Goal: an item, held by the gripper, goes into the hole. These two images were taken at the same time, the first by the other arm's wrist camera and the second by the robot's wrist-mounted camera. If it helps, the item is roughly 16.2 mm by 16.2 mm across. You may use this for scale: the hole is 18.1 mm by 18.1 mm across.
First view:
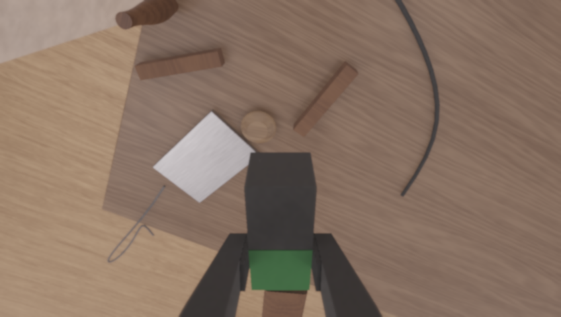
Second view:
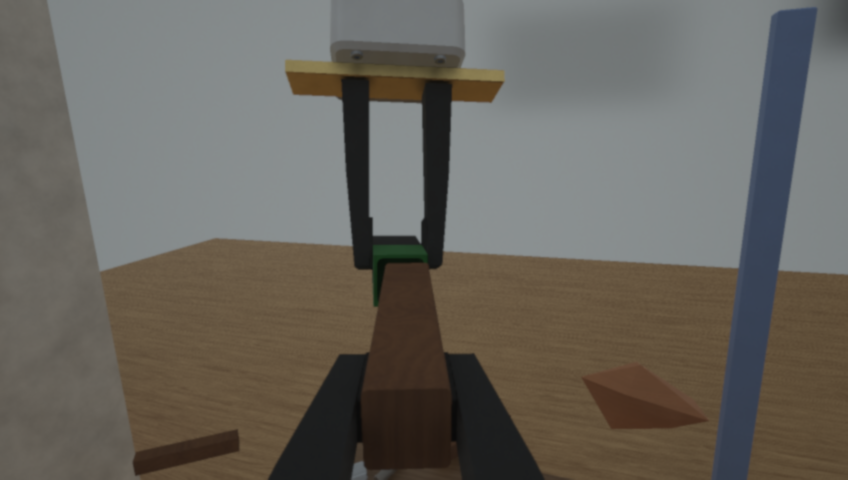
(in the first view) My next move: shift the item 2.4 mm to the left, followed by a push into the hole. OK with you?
Not yet. Tilt the item's tail end 5.0° to the right, pivoting on its tip. Then make that move, and guide it straight in.
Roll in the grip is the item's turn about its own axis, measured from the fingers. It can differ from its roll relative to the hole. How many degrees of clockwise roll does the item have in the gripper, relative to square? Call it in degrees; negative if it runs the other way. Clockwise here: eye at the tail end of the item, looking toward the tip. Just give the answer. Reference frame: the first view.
-1.0
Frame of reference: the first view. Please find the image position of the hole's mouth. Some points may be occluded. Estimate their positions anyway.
(280, 266)
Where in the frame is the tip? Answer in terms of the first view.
(286, 274)
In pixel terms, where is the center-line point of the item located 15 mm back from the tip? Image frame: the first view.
(282, 298)
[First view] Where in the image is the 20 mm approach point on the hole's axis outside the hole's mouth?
(280, 299)
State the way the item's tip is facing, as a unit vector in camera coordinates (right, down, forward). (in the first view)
[0.09, -0.85, -0.51]
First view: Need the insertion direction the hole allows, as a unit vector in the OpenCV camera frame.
[0.00, -0.87, -0.50]
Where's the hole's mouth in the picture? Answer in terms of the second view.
(400, 280)
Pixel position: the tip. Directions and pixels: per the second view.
(407, 284)
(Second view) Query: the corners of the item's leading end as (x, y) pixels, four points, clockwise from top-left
(385, 263), (428, 262), (428, 304), (386, 304)
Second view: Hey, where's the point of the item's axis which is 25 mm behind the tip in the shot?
(407, 306)
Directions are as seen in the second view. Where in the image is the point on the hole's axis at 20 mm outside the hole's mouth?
(404, 296)
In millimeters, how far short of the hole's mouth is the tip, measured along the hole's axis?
4.6 mm
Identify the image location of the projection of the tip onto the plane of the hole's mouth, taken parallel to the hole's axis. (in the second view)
(406, 280)
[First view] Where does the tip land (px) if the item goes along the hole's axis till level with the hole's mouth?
(286, 266)
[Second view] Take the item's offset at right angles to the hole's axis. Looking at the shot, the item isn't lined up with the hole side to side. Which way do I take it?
Left
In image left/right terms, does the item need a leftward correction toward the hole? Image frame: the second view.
Yes
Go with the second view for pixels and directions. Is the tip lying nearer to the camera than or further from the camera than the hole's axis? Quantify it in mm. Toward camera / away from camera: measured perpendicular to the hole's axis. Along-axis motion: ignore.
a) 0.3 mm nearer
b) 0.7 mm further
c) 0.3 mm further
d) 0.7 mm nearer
b
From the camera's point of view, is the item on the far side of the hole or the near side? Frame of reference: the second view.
The far side
